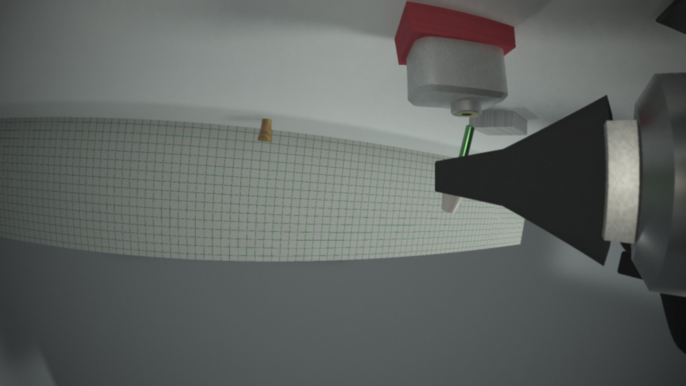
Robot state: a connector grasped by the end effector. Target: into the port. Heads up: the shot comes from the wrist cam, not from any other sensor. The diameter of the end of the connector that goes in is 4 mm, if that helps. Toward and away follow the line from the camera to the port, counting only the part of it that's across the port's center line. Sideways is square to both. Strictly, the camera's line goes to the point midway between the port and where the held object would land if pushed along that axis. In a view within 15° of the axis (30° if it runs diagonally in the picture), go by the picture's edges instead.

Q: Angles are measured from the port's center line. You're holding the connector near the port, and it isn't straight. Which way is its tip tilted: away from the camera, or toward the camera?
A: toward
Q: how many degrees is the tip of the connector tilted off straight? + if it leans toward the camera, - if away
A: +5°
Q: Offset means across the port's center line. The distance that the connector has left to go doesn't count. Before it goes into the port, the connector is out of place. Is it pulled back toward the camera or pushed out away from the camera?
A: Pushed out
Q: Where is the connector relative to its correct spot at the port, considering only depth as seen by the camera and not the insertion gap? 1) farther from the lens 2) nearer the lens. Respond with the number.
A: 1
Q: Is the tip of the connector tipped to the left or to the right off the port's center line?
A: Right
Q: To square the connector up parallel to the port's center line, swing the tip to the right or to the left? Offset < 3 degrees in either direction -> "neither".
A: Left
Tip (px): x=470, y=125
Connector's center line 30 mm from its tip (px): x=453, y=192
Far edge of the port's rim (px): x=466, y=115
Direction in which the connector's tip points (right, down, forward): [0.20, -0.95, -0.25]
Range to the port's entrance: 12.1 cm
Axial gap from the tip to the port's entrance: 4 mm
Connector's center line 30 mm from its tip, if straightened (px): x=470, y=195
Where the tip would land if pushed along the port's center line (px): x=470, y=117
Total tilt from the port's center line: 15 degrees
